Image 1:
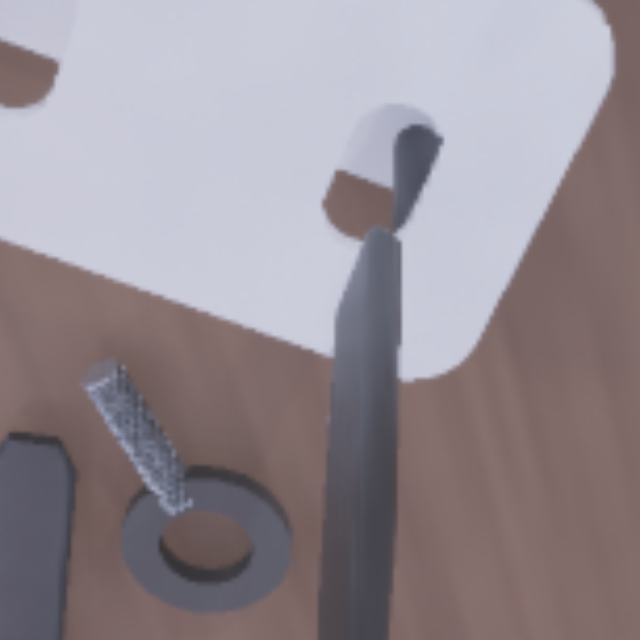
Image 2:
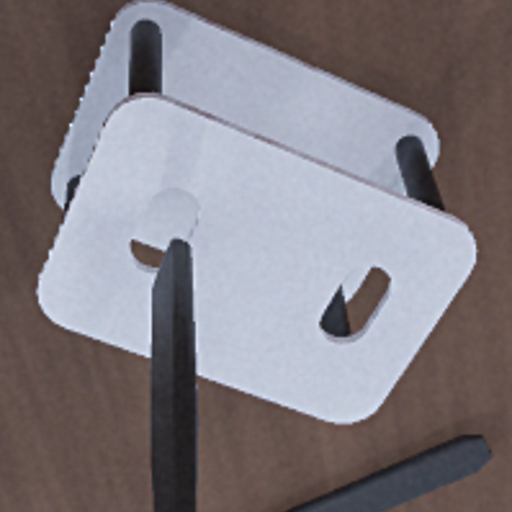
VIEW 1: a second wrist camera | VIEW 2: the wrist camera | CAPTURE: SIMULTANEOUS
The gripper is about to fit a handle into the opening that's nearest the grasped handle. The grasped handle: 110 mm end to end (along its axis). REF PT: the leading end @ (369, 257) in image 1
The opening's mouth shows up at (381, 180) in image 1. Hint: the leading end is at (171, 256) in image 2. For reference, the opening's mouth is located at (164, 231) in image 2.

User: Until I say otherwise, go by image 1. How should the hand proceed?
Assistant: Roll the handle 3° clockwise, as seen from its back end. Move the handle 1.8 mm toward the viewer. Then guide it straight in.
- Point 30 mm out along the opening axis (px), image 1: (374, 374)
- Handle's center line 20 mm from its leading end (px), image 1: (364, 392)
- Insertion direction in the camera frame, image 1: [-0.01, -0.68, 0.73]
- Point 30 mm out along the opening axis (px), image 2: (165, 347)
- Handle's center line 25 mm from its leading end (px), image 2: (173, 357)
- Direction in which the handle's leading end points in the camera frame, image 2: [-0.01, -0.68, 0.73]
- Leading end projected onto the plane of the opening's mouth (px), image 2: (170, 221)
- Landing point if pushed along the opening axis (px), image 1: (372, 198)
